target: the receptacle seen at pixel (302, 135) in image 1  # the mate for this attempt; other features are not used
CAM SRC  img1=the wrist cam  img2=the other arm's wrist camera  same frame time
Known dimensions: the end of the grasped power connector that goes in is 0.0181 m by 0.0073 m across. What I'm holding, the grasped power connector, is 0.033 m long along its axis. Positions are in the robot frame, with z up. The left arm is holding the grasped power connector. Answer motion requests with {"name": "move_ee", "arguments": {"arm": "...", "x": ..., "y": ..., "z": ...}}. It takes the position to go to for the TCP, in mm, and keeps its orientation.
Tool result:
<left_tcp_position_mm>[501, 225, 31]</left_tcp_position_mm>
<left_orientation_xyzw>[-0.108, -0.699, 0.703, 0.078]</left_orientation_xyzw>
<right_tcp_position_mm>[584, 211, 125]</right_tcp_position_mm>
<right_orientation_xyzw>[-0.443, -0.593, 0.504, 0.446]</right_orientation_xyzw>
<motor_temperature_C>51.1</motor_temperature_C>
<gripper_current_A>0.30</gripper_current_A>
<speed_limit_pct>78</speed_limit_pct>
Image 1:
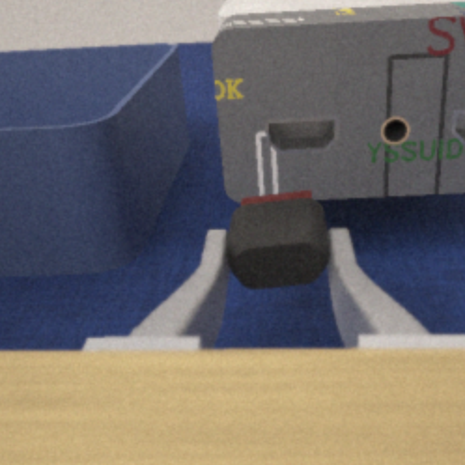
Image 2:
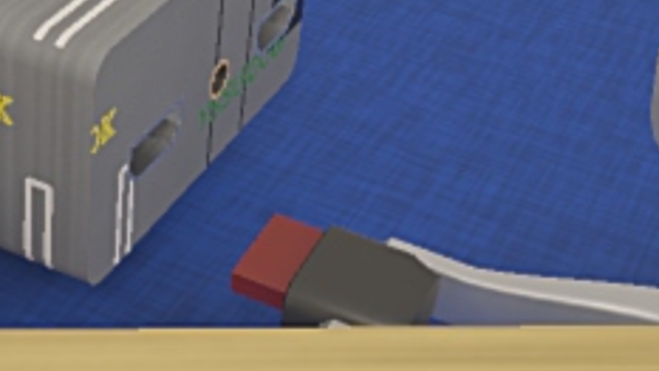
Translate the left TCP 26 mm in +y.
{"name": "move_ee", "arguments": {"arm": "left", "x": 501, "y": 251, "z": 31}}
